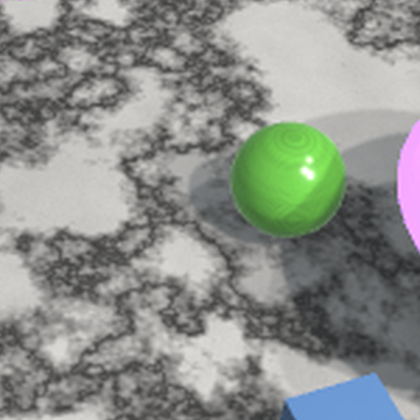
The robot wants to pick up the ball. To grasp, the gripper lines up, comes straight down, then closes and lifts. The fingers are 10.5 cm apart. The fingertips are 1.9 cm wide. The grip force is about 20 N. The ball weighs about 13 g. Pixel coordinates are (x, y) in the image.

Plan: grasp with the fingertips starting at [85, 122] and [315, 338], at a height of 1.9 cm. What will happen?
The fingers miss it, and close on air.
